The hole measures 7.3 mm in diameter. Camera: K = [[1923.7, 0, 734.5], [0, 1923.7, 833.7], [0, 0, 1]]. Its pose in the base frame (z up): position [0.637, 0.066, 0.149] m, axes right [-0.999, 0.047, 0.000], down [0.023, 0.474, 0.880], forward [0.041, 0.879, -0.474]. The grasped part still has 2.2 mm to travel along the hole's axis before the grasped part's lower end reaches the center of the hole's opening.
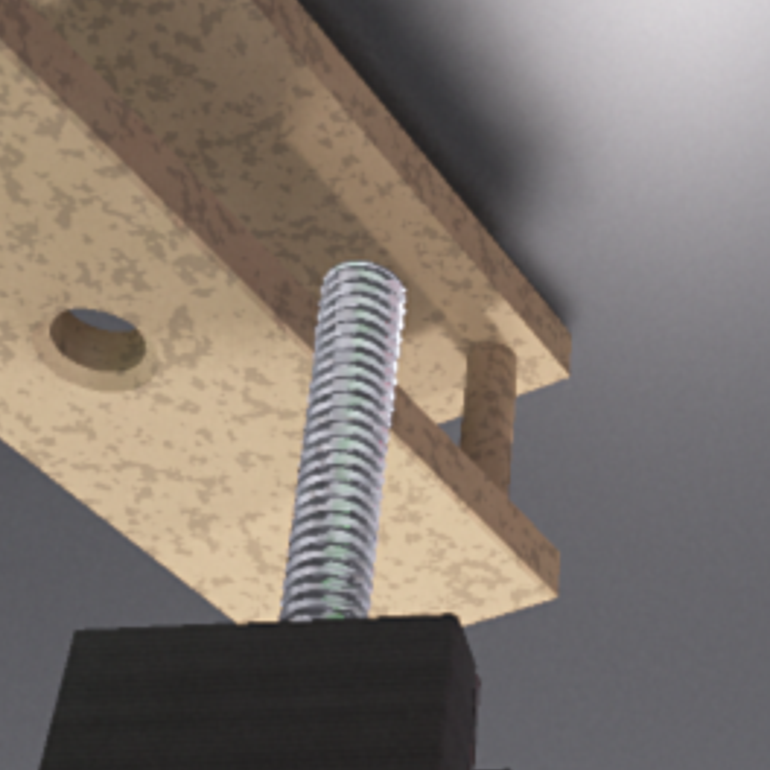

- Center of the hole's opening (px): (96, 351)
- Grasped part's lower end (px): (364, 287)
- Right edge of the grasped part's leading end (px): (403, 296)
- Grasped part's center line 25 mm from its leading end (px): (330, 566)
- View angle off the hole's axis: 50.1°
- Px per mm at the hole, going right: 13.7
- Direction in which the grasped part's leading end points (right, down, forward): [0.00, -0.88, 0.47]
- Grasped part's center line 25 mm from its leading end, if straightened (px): (330, 566)
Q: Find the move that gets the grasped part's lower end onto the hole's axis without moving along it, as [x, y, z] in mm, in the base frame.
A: [23.0, 8.1, 0.0]
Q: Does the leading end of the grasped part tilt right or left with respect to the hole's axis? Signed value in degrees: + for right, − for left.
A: -0.1
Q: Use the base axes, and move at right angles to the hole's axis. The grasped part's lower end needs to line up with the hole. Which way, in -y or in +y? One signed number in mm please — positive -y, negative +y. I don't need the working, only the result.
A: -8.1
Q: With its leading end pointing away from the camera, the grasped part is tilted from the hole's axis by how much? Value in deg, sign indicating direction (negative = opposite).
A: -0.1
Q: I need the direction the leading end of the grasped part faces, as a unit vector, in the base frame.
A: [0.00, 0.00, -1.00]
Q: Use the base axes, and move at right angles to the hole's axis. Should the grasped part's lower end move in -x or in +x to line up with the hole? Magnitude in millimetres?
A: +x, 23.0 mm
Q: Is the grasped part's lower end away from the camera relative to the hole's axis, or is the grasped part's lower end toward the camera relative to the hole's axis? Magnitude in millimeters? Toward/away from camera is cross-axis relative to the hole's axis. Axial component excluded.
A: Toward, 16.1 mm
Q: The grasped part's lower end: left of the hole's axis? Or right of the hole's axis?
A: Right
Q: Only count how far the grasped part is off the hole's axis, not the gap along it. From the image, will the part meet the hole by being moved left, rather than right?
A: Yes
